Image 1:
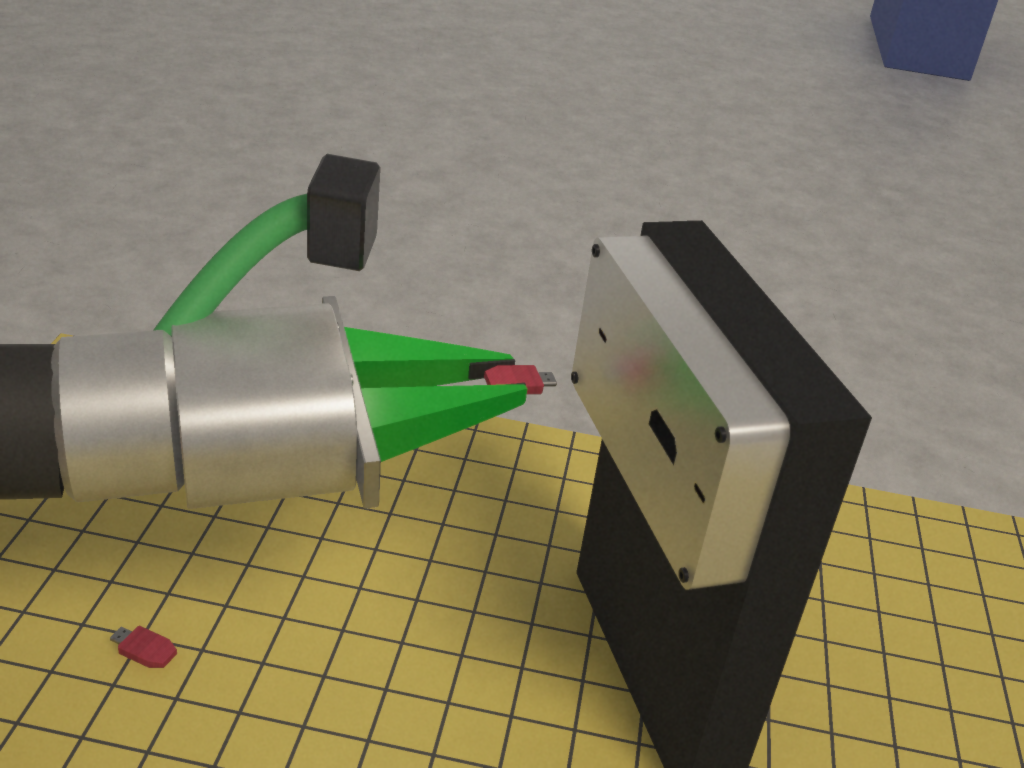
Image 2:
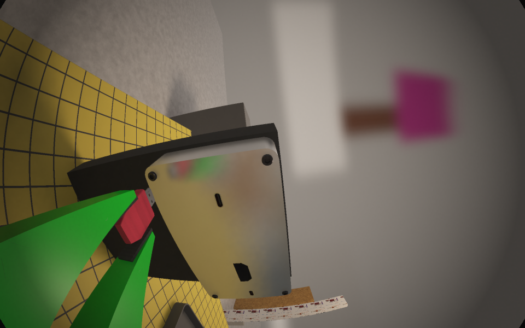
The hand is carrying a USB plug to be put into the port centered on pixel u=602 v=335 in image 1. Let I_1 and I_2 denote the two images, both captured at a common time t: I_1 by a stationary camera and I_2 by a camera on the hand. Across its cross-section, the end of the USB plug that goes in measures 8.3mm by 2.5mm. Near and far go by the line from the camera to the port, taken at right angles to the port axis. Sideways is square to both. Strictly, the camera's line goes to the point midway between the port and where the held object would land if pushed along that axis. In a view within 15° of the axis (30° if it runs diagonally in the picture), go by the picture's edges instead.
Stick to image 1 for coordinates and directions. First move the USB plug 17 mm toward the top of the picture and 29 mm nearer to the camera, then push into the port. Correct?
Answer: Not yet. Swing the USB plug's rear end 3 degrees toward the bottom of the picture and 3 degrees further from the camera, pivoting on its leading end. Roll it 3 degrees anticlockwise, as seen from its rear end. Then make that move, and guide it straight in.
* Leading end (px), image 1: [554, 379]
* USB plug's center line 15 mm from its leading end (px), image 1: [520, 379]
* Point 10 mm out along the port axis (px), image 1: [579, 336]
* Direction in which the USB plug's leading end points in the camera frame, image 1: [0.95, -0.02, 0.32]
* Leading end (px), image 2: [151, 194]
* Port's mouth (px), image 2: [218, 200]
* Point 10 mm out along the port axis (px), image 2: [215, 211]
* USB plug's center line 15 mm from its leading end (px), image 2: [138, 212]
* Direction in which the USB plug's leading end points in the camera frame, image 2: [-0.09, -0.38, 0.92]
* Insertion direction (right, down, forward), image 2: [-0.02, -0.38, 0.92]
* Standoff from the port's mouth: 12 mm
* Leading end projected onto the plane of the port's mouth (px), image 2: [161, 183]
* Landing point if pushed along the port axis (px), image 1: [581, 377]
